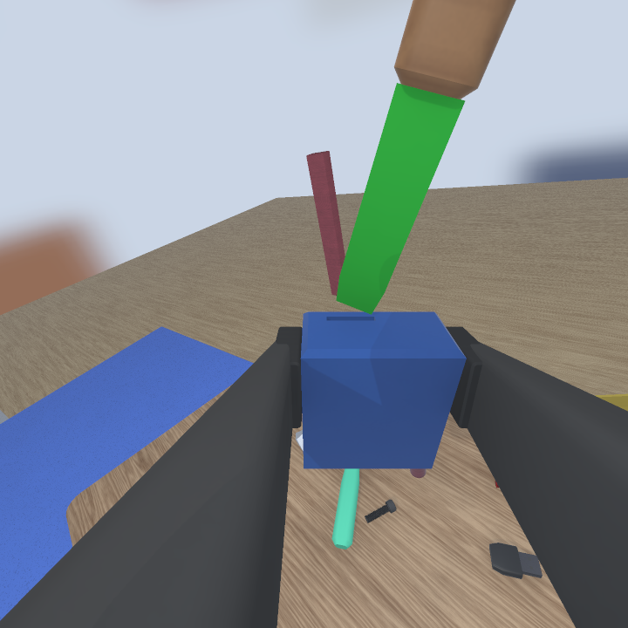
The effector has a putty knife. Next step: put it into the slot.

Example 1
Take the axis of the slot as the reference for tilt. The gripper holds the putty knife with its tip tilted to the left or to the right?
The tip is tilted to the left.

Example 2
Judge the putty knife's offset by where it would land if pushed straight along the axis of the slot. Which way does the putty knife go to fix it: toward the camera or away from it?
Toward the camera, 2 mm.

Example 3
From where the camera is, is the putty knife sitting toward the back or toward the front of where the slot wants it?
back

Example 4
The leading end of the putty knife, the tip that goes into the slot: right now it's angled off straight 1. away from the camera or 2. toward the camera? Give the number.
1

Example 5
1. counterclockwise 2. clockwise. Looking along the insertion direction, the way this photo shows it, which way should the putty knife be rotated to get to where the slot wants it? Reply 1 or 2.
1

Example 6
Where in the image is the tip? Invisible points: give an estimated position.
(353,307)

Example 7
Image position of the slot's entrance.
(350,318)

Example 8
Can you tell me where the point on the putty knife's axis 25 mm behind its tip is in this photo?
(383,223)

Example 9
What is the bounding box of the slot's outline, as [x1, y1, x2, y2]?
[326, 316, 375, 320]

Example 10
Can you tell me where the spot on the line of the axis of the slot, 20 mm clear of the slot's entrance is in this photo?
(355,249)

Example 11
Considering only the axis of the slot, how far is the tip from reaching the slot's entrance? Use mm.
2 mm

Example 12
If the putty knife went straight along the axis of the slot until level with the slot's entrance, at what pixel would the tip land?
(353,314)
